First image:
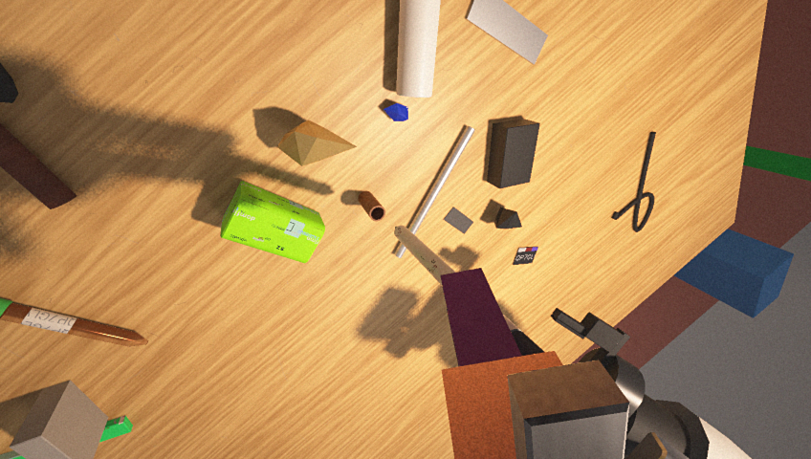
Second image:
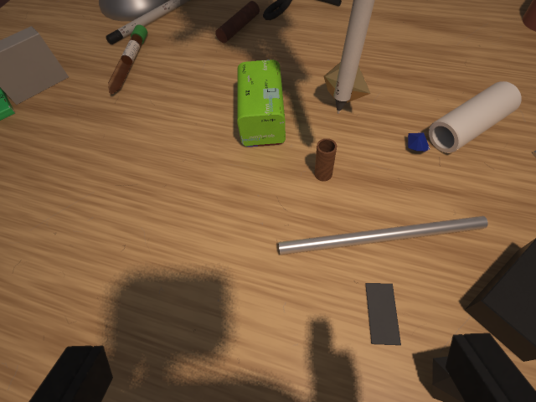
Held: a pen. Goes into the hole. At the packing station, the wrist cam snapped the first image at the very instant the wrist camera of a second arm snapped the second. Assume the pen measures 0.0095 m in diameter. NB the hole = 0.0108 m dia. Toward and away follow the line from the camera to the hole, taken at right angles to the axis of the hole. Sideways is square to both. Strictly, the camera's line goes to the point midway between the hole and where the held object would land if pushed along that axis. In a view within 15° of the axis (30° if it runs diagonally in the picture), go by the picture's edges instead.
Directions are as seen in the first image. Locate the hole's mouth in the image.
(377, 213)
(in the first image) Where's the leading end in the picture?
(395, 226)
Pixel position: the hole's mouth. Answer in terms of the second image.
(326, 146)
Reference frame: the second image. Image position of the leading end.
(338, 113)
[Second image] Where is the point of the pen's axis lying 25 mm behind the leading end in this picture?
(347, 74)
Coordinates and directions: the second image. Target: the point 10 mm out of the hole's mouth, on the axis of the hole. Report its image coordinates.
(328, 135)
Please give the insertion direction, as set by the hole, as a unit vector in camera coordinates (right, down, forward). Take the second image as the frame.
[0.06, 0.51, 0.86]
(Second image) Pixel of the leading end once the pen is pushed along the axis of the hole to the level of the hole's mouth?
(333, 146)
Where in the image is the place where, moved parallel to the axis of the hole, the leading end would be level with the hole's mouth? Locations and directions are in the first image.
(381, 209)
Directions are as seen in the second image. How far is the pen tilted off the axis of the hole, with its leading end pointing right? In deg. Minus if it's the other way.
-4
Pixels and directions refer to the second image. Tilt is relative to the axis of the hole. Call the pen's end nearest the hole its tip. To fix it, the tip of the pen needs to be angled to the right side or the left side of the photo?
It needs to be angled to the right side.
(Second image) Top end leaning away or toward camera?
away
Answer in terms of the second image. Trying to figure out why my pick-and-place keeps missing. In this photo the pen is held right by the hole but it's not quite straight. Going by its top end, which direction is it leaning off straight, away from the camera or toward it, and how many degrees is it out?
Away from the camera, 10°
